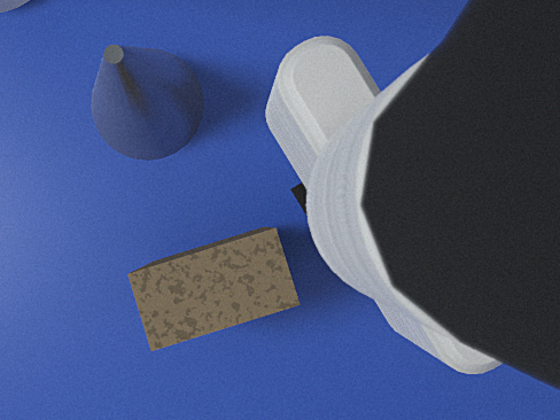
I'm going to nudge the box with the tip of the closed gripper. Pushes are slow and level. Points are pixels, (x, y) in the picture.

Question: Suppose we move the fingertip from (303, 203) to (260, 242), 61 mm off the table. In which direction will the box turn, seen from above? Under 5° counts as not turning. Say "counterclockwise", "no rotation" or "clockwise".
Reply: no rotation
